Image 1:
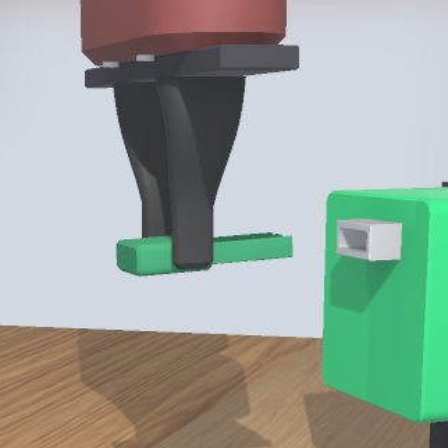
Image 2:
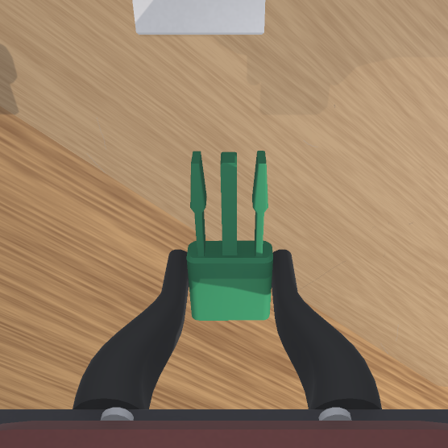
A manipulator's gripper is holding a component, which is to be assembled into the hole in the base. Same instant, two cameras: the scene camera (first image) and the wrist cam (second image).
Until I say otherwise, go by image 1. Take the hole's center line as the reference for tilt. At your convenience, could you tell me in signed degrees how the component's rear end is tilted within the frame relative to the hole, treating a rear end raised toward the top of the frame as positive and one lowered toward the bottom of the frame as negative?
-2°
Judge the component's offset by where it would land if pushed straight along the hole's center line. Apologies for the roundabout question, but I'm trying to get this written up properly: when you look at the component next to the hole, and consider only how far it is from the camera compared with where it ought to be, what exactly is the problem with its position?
It's too close to the camera
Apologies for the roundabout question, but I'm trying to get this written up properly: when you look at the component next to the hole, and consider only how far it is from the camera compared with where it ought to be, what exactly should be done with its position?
Move it farther from the camera
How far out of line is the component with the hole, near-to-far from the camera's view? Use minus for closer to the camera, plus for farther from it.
-5.0 mm
